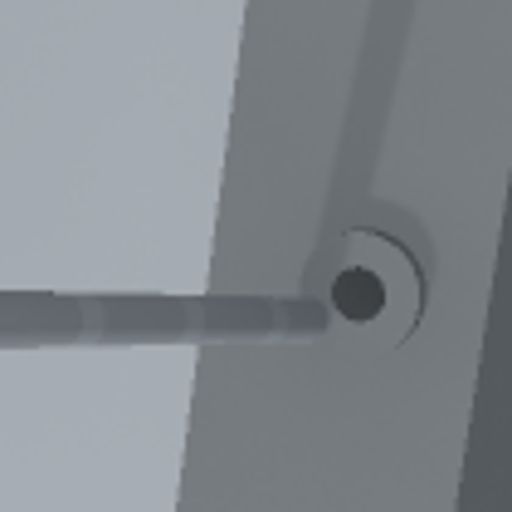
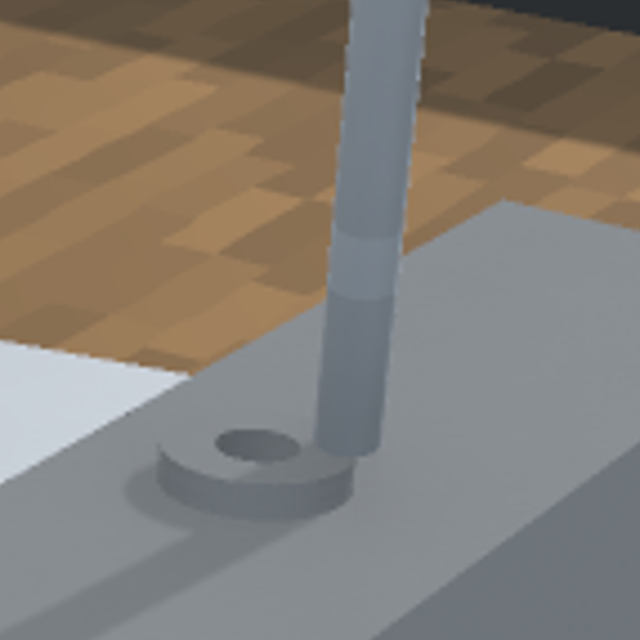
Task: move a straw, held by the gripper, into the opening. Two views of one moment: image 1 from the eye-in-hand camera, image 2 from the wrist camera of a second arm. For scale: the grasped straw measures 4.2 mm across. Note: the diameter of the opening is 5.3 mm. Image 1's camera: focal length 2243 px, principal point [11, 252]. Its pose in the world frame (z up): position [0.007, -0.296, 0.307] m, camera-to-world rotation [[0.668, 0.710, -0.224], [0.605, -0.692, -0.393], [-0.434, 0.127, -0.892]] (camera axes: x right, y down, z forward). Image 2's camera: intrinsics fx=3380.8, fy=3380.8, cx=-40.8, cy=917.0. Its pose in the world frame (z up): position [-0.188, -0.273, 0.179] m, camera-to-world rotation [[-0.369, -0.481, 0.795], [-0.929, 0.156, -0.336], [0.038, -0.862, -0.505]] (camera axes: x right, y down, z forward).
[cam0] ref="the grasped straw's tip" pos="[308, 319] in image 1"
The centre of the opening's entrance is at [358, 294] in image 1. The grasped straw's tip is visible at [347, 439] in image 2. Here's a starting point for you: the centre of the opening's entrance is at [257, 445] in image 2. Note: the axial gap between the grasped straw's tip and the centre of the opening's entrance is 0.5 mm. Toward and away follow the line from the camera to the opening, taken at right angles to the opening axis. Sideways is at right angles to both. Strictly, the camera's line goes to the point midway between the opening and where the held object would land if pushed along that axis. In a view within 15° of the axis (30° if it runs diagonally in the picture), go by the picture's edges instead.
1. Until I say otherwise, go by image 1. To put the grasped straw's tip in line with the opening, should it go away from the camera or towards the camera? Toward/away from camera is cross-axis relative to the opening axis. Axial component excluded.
towards
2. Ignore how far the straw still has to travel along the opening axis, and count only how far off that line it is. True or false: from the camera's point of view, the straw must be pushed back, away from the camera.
False
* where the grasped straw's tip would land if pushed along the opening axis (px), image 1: [310, 318]
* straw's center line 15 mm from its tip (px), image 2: [368, 217]
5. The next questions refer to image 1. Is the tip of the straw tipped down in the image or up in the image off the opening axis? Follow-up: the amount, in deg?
9° down
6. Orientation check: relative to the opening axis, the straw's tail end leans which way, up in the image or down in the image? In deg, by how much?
9° up
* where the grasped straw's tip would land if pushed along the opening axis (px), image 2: [346, 446]
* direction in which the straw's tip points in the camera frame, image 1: [0.47, 0.03, 0.88]
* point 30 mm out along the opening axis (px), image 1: [253, 346]
